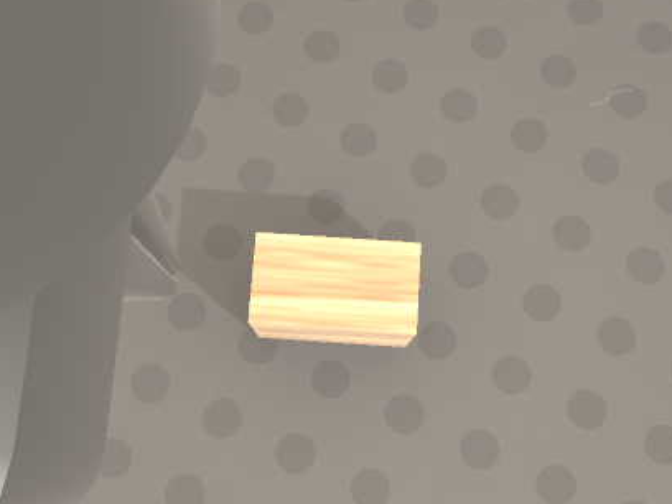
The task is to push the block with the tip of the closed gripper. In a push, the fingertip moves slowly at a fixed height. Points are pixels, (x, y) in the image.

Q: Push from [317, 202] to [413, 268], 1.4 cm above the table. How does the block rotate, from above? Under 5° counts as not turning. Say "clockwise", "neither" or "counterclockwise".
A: clockwise
